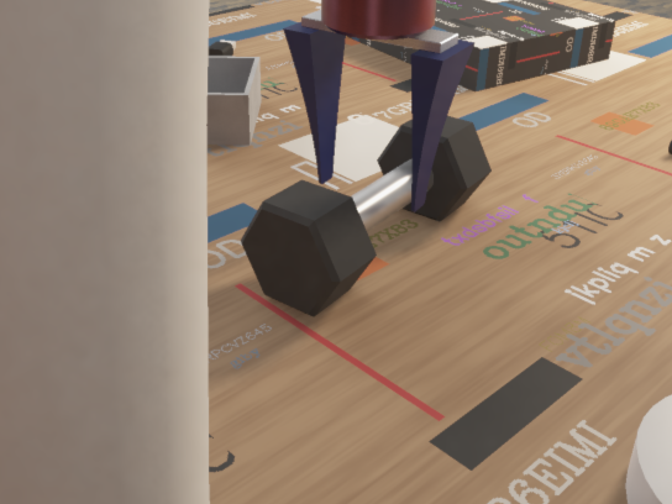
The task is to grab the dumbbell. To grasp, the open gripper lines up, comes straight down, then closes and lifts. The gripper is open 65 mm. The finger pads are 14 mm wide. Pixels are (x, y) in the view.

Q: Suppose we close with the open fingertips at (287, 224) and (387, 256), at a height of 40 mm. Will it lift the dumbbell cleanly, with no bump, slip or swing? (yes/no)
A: no
